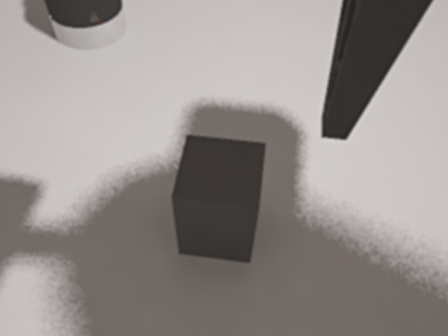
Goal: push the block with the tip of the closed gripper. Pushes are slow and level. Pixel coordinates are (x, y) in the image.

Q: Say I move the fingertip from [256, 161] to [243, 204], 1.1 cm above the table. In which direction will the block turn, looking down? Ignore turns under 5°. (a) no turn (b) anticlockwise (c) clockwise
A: c
